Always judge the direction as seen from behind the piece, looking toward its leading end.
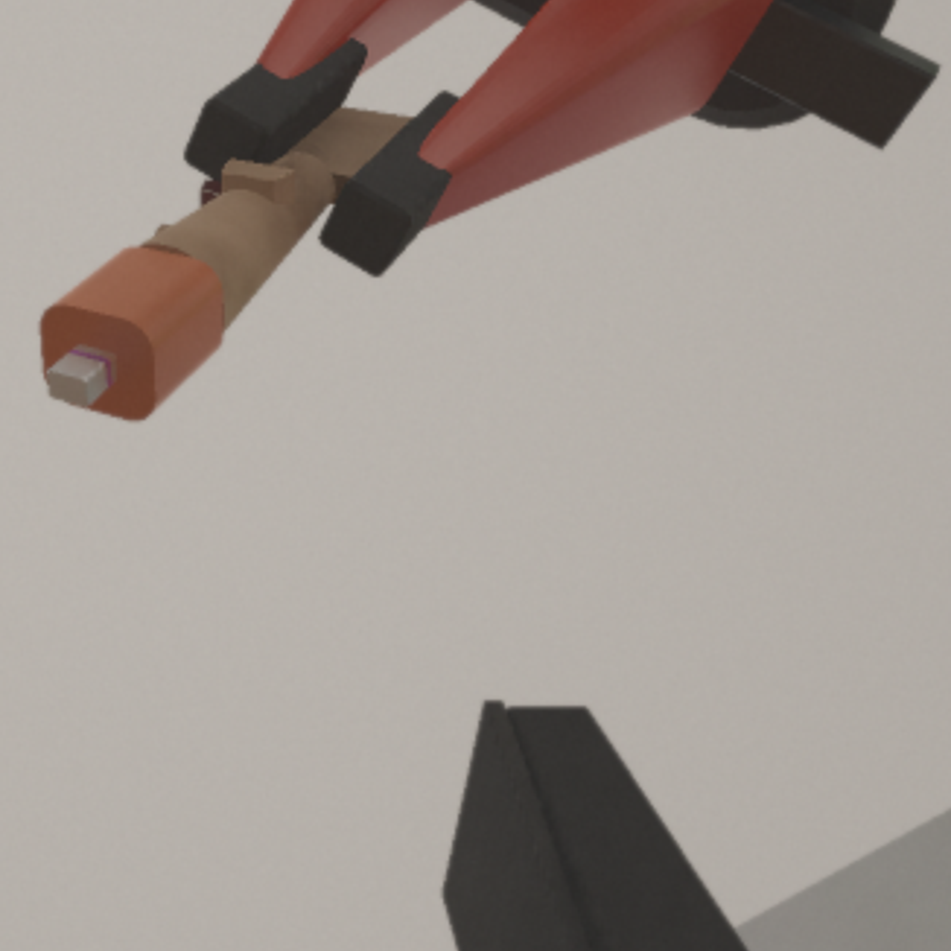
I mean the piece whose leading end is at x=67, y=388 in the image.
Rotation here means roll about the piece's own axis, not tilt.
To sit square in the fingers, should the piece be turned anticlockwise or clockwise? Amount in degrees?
23° anticlockwise
